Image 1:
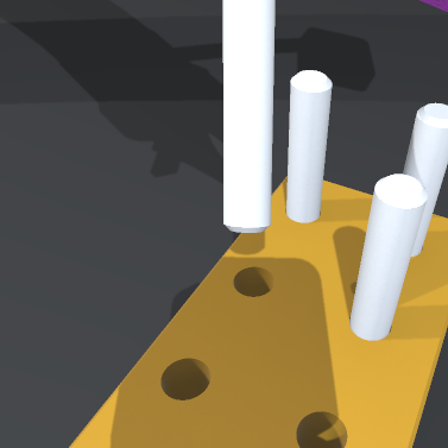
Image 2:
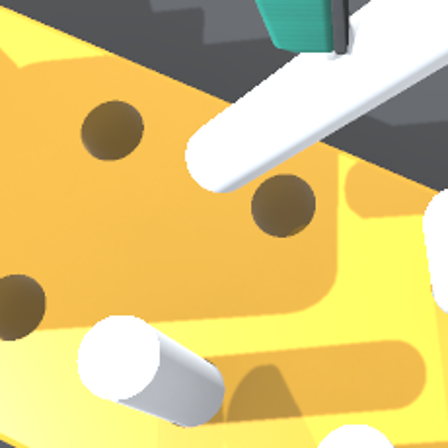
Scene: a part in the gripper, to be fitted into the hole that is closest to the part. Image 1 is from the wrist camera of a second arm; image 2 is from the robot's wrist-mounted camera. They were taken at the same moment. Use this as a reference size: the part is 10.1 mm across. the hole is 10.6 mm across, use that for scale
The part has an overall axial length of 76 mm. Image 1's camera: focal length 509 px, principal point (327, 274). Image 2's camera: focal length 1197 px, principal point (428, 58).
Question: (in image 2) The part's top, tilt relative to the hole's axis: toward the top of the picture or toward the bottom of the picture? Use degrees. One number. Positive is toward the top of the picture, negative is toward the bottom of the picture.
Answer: 0
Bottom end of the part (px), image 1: (247, 230)
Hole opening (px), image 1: (254, 281)
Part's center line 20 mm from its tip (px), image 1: (248, 134)
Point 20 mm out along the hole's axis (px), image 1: (252, 222)
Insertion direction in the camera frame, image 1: [-0.09, 0.69, 0.72]
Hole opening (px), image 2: (283, 205)
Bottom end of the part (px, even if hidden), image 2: (216, 160)
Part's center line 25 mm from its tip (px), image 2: (288, 112)
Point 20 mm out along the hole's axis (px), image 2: (263, 171)
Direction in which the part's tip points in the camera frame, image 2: [-0.51, 0.32, 0.80]
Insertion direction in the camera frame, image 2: [0.03, 0.36, 0.93]
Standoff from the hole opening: 23.3 mm
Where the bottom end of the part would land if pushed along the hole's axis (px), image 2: (244, 201)
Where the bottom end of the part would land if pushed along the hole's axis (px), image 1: (249, 300)
